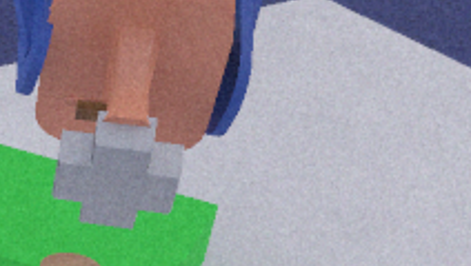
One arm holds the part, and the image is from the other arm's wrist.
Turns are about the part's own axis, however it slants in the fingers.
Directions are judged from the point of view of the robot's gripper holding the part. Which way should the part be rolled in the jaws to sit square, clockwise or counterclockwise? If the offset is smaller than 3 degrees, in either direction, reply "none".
Counterclockwise
